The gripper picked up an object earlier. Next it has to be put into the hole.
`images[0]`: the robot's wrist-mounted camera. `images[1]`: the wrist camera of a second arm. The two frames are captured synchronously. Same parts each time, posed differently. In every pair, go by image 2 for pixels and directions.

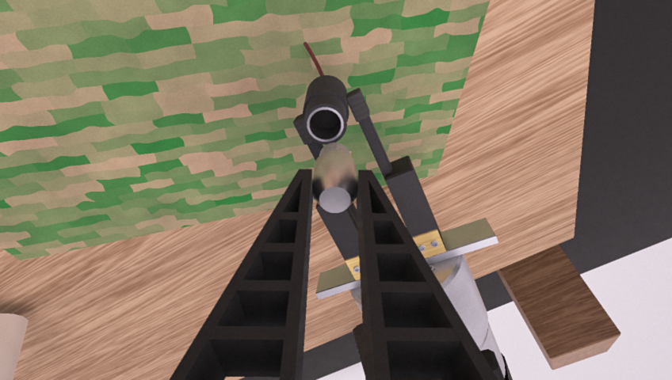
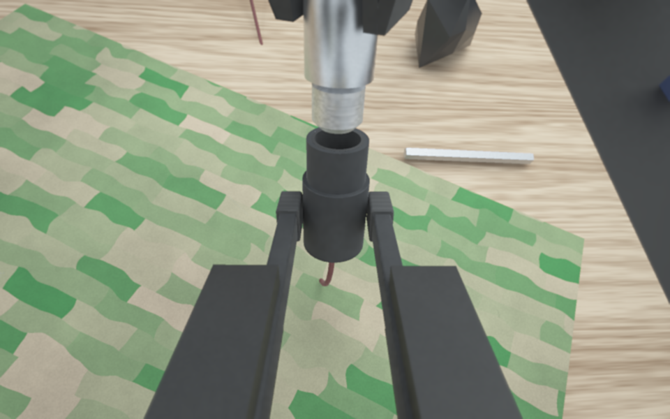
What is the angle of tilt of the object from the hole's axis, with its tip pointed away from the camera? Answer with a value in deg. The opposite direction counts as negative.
0.0
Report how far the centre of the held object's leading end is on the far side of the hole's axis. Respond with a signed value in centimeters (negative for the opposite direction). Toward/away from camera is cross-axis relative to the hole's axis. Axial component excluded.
-1.18
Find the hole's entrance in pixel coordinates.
(337, 138)

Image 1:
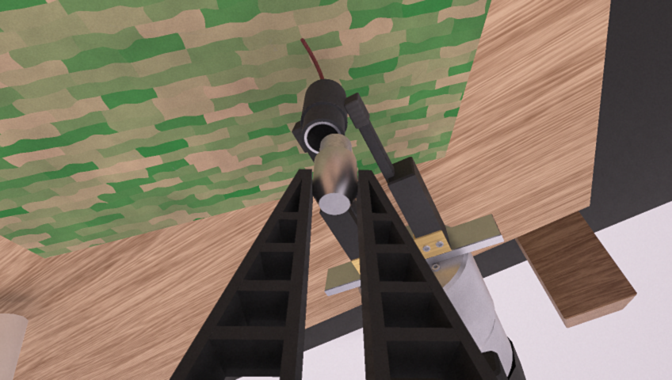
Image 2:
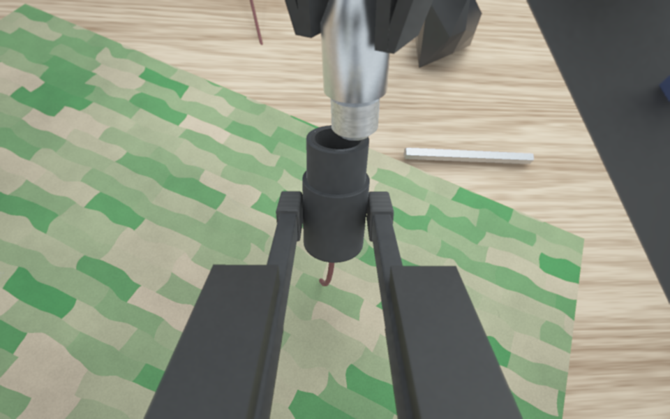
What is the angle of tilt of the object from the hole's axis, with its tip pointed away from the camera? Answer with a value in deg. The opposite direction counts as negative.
5.1
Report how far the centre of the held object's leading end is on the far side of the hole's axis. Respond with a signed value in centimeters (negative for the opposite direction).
-0.31
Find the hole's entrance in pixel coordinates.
(337, 138)

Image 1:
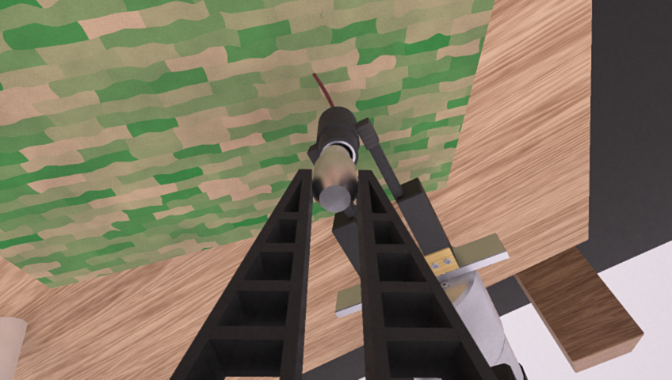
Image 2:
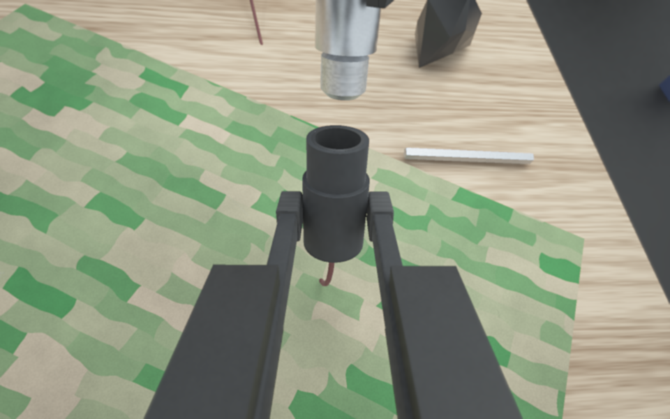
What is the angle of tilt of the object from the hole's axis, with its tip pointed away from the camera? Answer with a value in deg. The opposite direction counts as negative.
-1.5
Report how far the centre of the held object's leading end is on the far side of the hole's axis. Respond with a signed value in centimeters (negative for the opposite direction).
0.56
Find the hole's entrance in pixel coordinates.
(337, 138)
